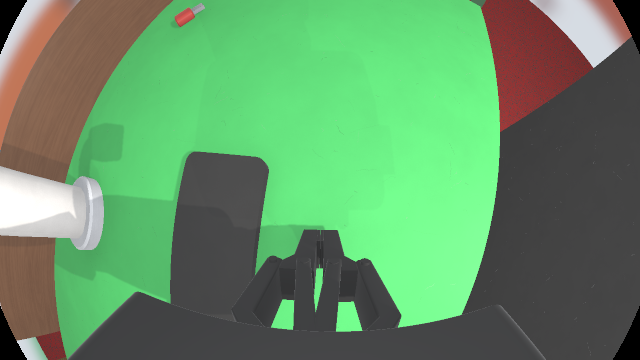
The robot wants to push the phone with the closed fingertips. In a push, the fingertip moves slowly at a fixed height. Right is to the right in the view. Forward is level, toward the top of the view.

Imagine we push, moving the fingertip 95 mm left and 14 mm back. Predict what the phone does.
It slides along with almost no turn.

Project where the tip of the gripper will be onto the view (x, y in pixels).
(197, 253)

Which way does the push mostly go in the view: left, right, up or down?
left

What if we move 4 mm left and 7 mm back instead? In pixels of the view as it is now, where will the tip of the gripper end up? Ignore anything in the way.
(314, 253)

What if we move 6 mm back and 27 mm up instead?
(319, 258)
